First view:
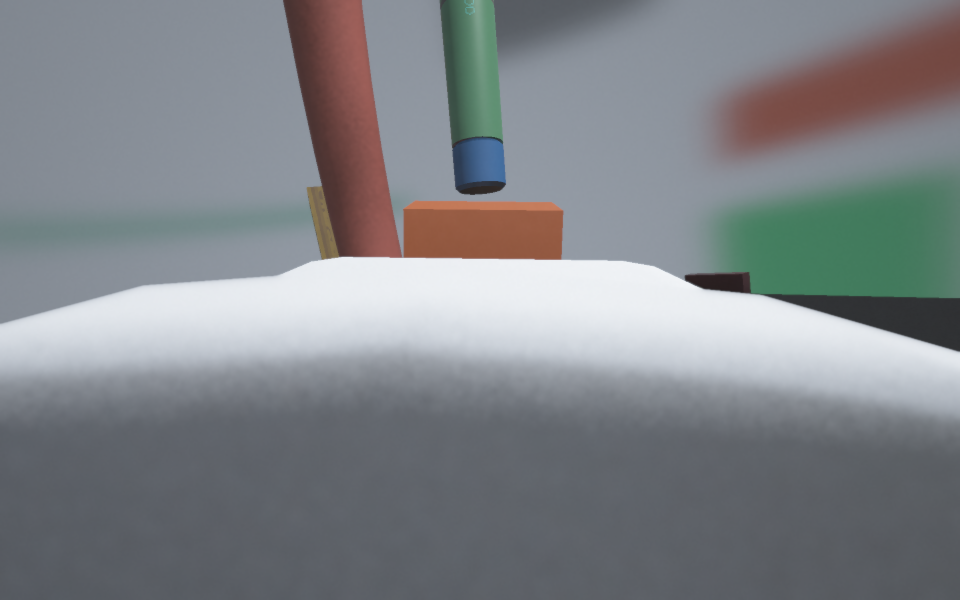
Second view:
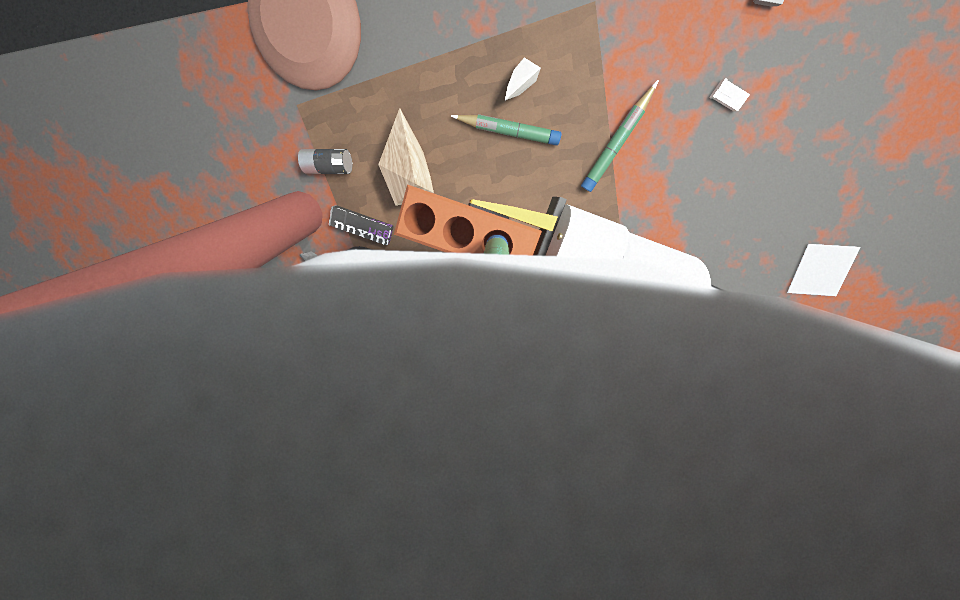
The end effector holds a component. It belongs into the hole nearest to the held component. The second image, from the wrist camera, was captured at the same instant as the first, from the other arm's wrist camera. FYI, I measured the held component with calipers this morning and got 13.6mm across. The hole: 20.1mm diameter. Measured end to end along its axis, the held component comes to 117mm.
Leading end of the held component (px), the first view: (480,190)
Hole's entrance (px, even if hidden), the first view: (478,216)
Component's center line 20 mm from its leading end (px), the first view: (475,111)
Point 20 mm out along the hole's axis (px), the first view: (479,138)
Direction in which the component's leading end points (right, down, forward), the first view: [0.08, 0.99, 0.13]
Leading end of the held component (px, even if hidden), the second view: (496,245)
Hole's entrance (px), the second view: (497,245)
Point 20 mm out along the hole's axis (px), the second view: (497,248)
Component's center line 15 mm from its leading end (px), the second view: (496,250)
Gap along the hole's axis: 7 mm
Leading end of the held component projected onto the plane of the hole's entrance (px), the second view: (496,244)
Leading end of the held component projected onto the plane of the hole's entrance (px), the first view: (480,216)
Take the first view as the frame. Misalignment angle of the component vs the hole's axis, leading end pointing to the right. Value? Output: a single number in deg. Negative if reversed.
5.3
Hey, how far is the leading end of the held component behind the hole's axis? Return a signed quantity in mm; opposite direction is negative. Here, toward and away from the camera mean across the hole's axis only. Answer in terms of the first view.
0
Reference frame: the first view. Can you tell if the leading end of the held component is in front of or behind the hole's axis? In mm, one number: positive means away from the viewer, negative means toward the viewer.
0
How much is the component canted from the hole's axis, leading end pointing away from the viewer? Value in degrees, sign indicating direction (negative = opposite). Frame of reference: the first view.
1.4
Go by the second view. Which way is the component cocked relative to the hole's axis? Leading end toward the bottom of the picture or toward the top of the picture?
Up
